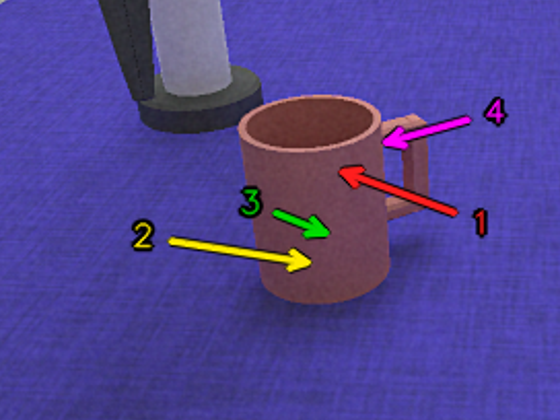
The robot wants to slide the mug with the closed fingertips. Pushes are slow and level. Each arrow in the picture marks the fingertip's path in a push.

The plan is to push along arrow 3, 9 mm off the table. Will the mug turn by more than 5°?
Yes.
